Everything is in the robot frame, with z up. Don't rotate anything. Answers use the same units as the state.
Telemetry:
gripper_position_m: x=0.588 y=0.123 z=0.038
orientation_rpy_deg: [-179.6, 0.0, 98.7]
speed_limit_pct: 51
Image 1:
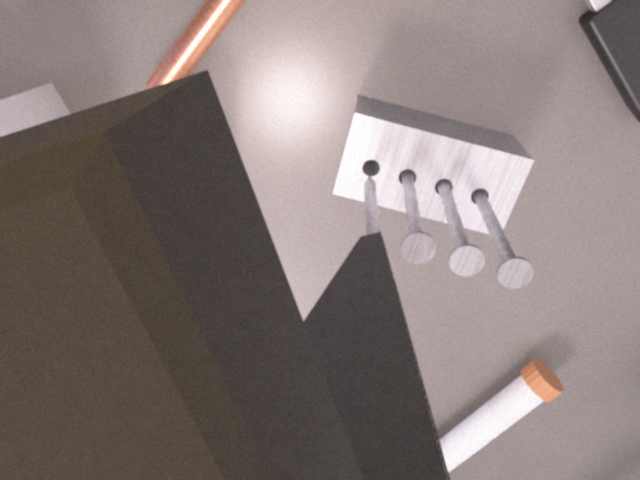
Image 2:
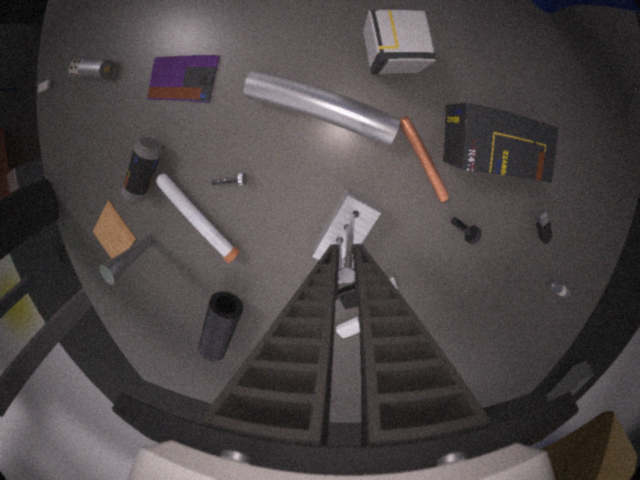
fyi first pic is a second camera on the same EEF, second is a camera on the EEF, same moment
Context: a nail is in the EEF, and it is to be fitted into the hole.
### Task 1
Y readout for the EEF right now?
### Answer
0.123
